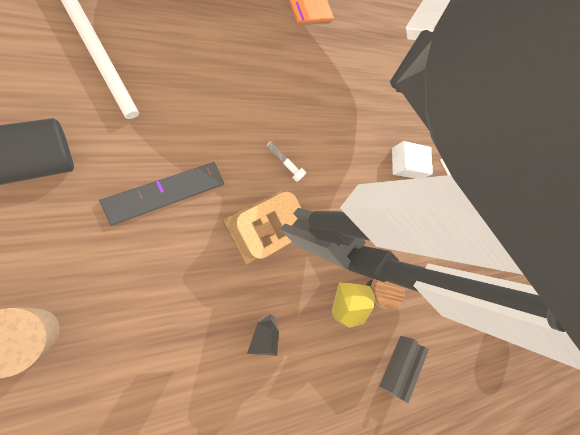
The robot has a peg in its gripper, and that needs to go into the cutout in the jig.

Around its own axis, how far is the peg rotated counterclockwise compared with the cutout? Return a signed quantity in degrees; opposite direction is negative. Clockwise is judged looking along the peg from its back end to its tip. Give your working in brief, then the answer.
Across its tip, its midline runs from [288, 238] to [306, 216]
Matched to the cutout, that would run from [285, 234] to [308, 221]
So it's rolled about 22° counterclockwise
Answer: 22

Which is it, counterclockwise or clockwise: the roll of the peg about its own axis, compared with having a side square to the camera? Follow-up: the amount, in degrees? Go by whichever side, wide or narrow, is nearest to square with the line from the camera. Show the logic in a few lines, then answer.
Across its tip, its midline runs from [288, 238] to [306, 216]
Square to the camera, that would run from [292, 240] to [302, 214]
So it's rolled about 23° clockwise
Answer: 23 degrees clockwise

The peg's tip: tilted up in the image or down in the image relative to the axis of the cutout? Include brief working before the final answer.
Tip at [297, 227]
10 mm back along its center line: [306, 230]
If it were straight, that would be at [304, 226]
The difference has a component of 4.6 px down in the image
At about 1.73 px/mm, that's 4.6 / 1.73 = 2.7 mm
Its back end leans asin(2.7 / 10) = 16° that way, so its tip points up in the image
Answer: up

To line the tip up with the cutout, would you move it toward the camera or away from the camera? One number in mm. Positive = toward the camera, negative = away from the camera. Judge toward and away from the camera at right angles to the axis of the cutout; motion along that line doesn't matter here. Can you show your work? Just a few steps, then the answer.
Tip at [297, 227], cutout at [269, 229]
Gap along the axis ≈ 38.7 mm
Pushed straight in, it lands at [275, 230]
Its miss has a component of 5.1 px away from the camera
Scale that way ≈ 1.32 px/mm
Offset = 5.1 / 1.32 = 3.9 mm
Answer: 3.9
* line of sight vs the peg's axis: 34 degrees
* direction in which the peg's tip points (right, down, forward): [-0.51, -0.17, 0.84]
